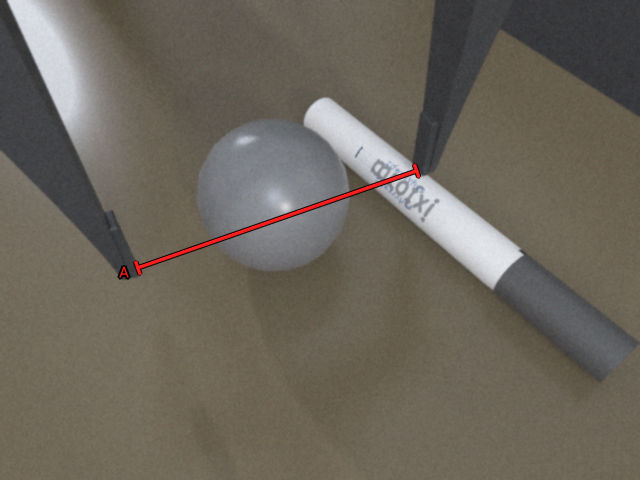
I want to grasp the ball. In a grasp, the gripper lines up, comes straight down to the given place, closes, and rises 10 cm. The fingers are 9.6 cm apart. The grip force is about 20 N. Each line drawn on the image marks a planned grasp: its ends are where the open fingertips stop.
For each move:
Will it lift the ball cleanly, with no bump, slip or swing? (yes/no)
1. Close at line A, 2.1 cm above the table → yes
